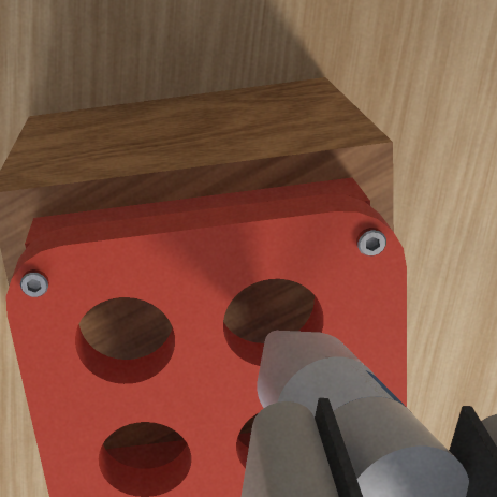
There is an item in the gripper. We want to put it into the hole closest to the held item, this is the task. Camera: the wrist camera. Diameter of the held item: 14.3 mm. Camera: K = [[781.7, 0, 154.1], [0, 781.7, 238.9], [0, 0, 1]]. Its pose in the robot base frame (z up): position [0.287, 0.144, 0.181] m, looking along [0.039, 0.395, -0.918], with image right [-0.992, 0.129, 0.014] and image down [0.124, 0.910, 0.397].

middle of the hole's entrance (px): (273, 323)
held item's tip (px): (275, 340)
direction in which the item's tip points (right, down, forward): [-0.18, -0.29, 0.94]
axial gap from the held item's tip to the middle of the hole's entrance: 4.5 mm
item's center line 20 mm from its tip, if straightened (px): (299, 419)
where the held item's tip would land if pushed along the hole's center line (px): (271, 326)
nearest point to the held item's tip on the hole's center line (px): (277, 338)
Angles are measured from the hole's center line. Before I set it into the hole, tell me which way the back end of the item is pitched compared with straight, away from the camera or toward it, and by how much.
Toward the camera by 3°
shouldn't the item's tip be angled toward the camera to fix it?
yes
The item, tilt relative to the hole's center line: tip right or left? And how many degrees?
left, 11°
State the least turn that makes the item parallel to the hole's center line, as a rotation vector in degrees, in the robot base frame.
[-5, 11, 0]
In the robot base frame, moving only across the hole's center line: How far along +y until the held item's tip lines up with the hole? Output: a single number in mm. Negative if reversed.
-0.4
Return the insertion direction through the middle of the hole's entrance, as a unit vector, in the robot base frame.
[0.00, 0.00, -1.00]
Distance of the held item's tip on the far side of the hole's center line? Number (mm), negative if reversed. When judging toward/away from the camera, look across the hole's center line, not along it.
0.4
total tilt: 11°
